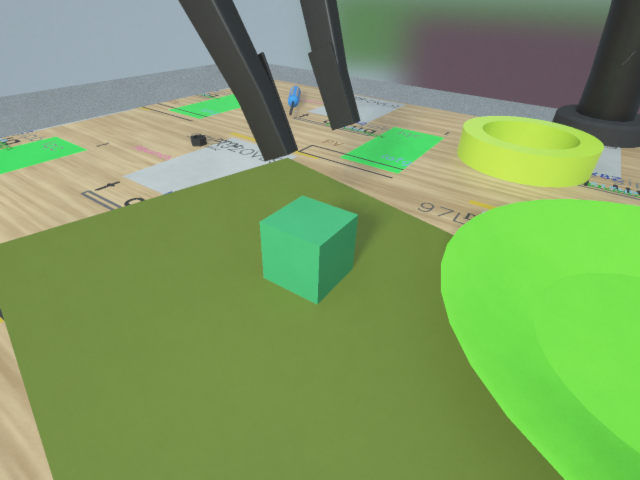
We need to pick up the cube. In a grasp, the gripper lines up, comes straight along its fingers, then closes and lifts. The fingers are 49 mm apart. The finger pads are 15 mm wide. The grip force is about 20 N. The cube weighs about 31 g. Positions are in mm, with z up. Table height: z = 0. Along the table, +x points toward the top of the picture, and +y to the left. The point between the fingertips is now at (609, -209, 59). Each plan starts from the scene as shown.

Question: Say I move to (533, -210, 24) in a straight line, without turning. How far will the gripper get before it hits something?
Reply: About 57 mm

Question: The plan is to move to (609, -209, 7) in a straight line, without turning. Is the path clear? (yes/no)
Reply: no

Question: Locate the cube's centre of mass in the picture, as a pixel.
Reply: (309, 247)

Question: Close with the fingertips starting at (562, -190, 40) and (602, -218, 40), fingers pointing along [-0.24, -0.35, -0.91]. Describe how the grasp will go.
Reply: The fingers miss it, and close on air.

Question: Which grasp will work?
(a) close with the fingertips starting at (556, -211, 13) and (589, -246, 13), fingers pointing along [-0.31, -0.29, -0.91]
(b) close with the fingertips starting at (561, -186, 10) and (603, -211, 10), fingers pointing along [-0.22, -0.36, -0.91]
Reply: (b)

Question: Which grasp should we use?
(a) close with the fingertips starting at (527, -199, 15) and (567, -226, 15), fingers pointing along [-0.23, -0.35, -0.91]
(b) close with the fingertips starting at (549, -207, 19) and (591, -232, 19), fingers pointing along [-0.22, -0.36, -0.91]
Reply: (b)

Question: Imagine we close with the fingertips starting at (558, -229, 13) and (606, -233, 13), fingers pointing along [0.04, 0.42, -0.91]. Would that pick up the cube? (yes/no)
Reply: no

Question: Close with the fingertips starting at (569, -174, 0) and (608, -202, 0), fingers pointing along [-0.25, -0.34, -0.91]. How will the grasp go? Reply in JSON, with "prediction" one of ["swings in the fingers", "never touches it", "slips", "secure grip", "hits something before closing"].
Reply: {"prediction": "hits something before closing"}

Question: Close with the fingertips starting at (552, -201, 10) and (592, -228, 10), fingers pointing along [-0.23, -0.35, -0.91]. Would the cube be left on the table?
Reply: No
